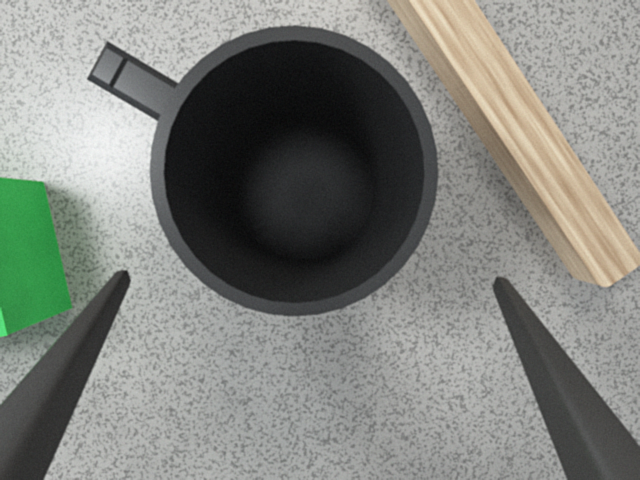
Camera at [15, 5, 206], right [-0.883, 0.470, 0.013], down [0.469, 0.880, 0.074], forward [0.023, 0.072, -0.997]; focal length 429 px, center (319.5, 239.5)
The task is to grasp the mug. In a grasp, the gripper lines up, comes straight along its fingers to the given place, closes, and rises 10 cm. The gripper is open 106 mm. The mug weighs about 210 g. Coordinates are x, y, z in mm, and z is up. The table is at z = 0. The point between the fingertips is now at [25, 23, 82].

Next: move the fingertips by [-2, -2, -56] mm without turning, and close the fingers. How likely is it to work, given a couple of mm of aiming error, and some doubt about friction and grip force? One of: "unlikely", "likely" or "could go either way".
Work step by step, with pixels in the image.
Open fingertips: [187, 248] and [439, 253]
Their height above the table: 26 mm
Way in: clear.
The fingers overlap it by 21 mm from their tips.
They meet a corner or a slope.
That's too steep for friction to hold.
Answer: unlikely

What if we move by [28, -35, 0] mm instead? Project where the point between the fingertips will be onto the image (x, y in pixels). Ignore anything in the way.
[168, 216]
